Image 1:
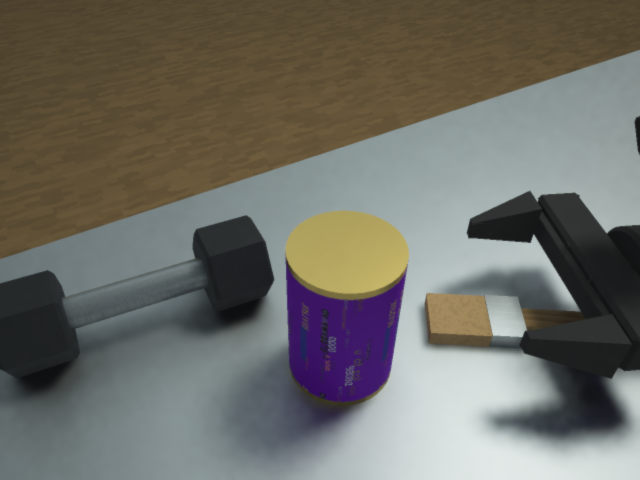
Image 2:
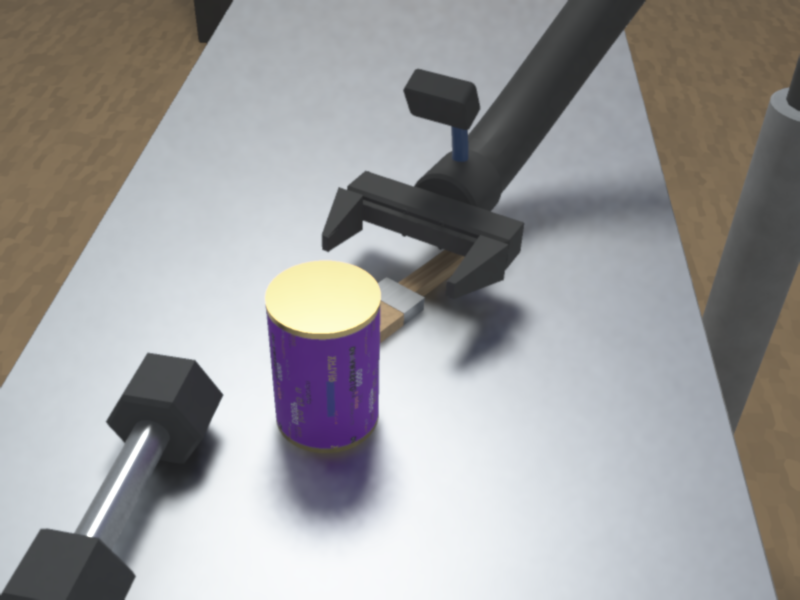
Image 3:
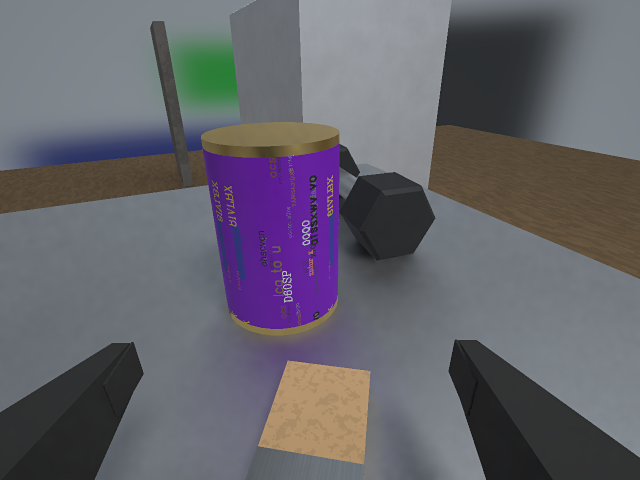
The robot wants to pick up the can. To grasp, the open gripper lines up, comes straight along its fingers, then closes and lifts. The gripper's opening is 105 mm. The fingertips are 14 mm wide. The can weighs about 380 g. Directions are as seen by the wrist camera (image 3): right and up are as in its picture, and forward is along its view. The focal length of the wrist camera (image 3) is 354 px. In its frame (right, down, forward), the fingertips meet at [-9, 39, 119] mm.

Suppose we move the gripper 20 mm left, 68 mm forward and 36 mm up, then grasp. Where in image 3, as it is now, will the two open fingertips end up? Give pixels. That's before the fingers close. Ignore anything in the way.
[166, 248] and [364, 245]

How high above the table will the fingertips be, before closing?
57 mm

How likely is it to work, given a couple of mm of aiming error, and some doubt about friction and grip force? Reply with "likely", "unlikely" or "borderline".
unlikely
